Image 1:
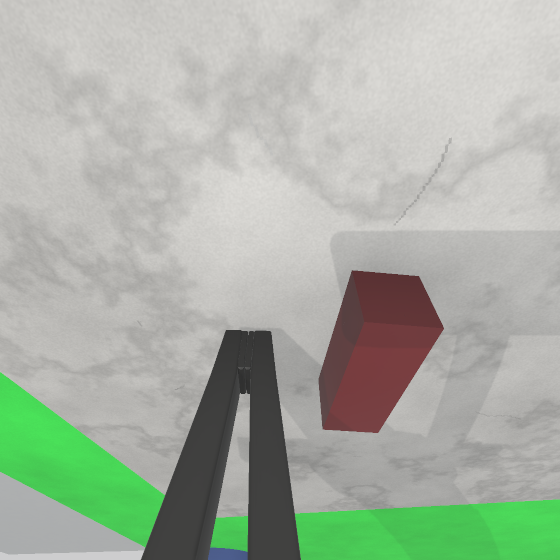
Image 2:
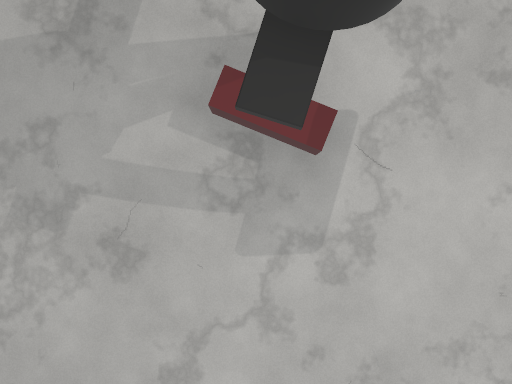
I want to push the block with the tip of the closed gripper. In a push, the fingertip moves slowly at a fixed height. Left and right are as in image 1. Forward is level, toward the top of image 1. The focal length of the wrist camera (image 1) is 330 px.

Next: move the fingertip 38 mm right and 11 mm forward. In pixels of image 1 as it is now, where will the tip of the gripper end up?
(363, 324)

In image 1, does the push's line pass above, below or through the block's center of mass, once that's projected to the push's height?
Above it

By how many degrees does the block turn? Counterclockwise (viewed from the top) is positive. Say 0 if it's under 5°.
-29
